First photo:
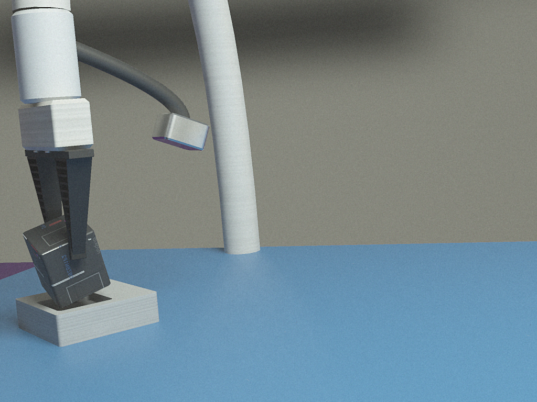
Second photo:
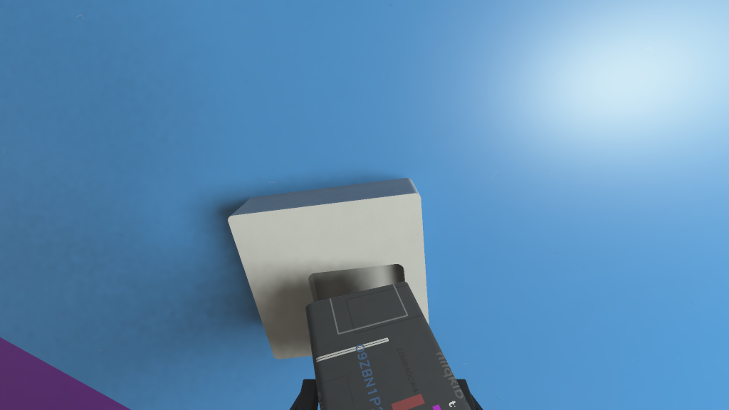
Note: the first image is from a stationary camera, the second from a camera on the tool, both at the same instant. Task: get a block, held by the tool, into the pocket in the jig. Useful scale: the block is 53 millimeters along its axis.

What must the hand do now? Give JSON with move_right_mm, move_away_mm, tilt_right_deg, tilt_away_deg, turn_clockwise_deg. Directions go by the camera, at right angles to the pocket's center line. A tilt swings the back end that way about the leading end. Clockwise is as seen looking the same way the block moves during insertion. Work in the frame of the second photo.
{"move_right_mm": 1.7, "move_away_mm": 3.3, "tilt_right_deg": -17, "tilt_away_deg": -16, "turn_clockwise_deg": -7}
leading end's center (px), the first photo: x=76, y=285
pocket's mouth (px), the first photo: x=74, y=300
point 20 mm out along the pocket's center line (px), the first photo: x=71, y=276
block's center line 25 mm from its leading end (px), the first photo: x=67, y=260
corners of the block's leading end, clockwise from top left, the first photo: x=42, y=285, x=90, y=263, x=110, y=284, x=60, y=308
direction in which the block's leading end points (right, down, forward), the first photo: [0.16, 0.85, 0.50]
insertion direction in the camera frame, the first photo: [0.07, 0.99, 0.12]
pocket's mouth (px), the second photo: x=361, y=307
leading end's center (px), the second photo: x=357, y=319
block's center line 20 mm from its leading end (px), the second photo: x=370, y=362
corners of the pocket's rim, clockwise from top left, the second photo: x=306, y=273, x=403, y=263, x=410, y=337, x=324, y=346
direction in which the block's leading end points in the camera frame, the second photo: [-0.29, -0.59, 0.75]
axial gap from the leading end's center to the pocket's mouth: 12 mm
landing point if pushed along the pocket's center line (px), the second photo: x=358, y=302
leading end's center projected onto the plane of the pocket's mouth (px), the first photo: x=77, y=299

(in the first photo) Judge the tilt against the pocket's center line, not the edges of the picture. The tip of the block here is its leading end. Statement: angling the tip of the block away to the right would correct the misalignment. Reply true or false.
false

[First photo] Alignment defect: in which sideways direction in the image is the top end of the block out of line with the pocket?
Left

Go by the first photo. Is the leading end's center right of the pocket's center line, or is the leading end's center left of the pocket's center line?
right

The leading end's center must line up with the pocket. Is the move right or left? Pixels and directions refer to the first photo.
left
